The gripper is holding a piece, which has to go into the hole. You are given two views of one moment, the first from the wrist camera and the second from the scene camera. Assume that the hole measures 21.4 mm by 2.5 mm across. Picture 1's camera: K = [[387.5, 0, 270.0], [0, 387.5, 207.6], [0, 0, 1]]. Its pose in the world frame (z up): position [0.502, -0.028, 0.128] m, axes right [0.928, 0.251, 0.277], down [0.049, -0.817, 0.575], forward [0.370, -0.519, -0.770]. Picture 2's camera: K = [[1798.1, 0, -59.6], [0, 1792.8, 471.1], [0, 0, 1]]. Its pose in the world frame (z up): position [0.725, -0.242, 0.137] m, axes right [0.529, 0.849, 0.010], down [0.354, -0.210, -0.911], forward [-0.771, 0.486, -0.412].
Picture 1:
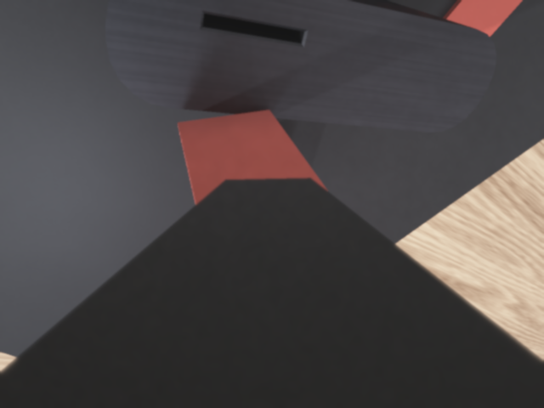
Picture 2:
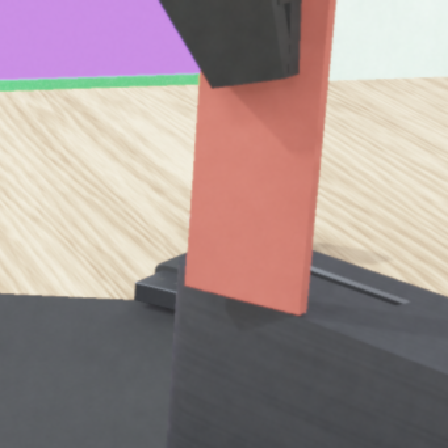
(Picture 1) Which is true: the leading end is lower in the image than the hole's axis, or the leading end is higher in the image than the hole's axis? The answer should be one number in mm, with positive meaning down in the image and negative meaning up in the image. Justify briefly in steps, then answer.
Leading end at [224, 119], hole at [256, 29]
Gap along the axis ≈ 0.1 mm
Pushed straight in, it lands at [224, 119]
Its miss has a component of 86.3 px down in the image
Scale that way ≈ 4.67 px/mm
Offset = 86.3 / 4.67 = 18.5 mm
So: +18.5

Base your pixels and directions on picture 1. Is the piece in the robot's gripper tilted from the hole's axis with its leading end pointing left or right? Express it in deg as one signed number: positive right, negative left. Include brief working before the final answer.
Leading end at [224, 119]
20 mm back along its center line: [244, 162]
If it were straight, that would be at [244, 162]
The difference has a component of 0.0 px left
At about 5.27 px/mm, that's 0.0 / 5.27 = 0.0 mm
Its tail end leans asin(0.0 / 20) = 0° that way
So: 0

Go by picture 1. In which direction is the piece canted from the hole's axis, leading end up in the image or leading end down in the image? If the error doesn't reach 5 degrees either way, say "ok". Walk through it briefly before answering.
Leading end at [224, 119]
20 mm back along its center line: [244, 162]
If it were straight, that would be at [244, 162]
The difference has a component of 0.0 px down in the image
At about 4.66 px/mm, that's 0.0 / 4.66 = 0.0 mm
Its tail end leans asin(0.0 / 20) = 0° that way
So: ok

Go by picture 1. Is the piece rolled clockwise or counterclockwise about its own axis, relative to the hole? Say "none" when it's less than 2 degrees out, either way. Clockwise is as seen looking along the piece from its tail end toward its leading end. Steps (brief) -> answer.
Across its leading end, its midline runs from [178, 126] to [269, 113]
Matched to the hole, that would run from [177, 115] to [268, 123]
So it's rolled about 14° counterclockwise
So: counterclockwise
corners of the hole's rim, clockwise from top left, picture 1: [204, 13], [305, 32], [302, 44], [202, 27]
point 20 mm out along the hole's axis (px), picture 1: [286, 56]
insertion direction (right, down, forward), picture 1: [-0.28, -0.57, 0.77]
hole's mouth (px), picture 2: [350, 284]
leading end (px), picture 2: [244, 299]
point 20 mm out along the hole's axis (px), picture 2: [363, 162]
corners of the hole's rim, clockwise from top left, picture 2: [296, 268], [307, 266], [406, 301], [395, 304]
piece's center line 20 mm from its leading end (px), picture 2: [254, 174]
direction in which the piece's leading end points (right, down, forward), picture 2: [-0.01, 0.91, 0.41]
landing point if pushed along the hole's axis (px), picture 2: [244, 300]

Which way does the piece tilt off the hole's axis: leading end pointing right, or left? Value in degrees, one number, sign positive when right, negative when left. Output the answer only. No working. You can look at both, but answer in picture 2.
0

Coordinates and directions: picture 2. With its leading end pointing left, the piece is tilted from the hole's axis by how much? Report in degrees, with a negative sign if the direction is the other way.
0
